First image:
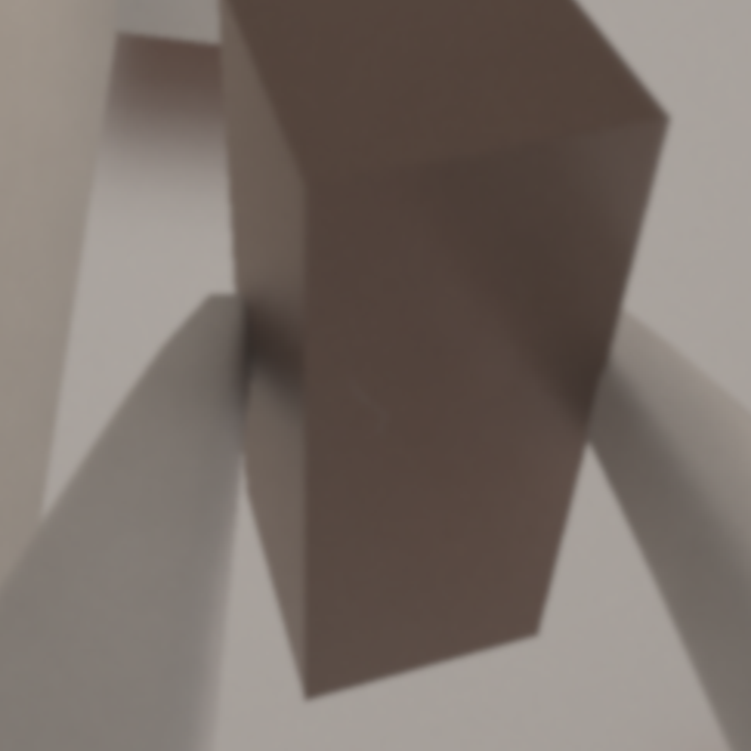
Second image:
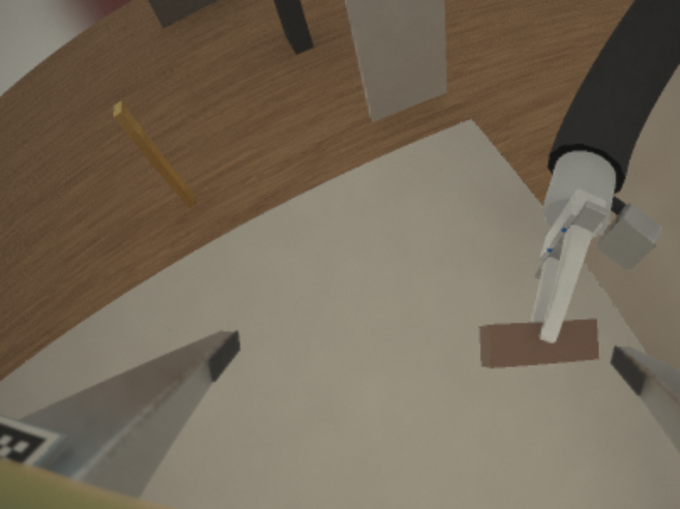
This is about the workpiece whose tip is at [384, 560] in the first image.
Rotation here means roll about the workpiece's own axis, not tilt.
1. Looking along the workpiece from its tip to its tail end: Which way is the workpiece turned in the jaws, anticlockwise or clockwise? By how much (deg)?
16° clockwise
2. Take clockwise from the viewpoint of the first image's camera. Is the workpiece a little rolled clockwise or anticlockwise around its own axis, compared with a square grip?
anticlockwise
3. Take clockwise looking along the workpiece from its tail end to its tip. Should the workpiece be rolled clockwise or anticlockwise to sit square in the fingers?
clockwise
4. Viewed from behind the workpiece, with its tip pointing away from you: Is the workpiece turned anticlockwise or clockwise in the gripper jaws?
anticlockwise
